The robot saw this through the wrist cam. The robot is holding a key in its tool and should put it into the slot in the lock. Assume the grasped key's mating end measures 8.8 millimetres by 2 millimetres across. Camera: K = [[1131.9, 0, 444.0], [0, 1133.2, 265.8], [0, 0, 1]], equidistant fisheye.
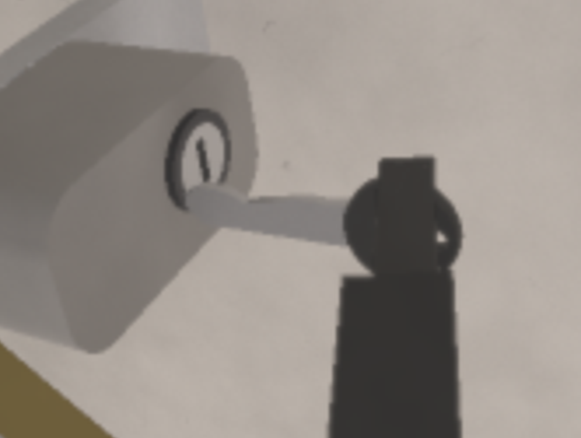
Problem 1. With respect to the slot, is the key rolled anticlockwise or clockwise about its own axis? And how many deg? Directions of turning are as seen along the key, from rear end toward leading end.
Can't tell exactly from this view: probably between 21° clockwise and 12° anticlockwise. I'd look again from closer, or from another side.
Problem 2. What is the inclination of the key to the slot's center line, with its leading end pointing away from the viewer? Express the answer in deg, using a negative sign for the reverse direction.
-5
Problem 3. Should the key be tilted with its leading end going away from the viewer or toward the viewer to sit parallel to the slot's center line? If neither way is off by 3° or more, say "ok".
Away
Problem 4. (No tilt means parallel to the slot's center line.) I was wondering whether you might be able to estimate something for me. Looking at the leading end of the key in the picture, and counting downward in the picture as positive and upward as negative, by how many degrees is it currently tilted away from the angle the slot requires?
+2°
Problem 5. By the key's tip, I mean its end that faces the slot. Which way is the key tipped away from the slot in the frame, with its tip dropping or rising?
dropping
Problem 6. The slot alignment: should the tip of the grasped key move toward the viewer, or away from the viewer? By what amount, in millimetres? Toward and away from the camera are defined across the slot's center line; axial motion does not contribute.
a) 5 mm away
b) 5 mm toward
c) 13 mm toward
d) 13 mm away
d
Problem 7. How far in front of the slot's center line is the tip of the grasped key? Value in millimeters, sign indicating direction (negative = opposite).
13
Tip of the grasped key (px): [188, 198]
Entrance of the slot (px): [203, 161]
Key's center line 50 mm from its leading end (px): [454, 239]
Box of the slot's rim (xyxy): [195, 136, 211, 185]
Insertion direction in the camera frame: [-0.93, -0.18, 0.33]
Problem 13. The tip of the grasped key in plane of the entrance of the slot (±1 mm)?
No
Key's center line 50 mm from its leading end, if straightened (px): [446, 246]
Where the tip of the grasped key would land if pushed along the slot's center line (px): [159, 193]
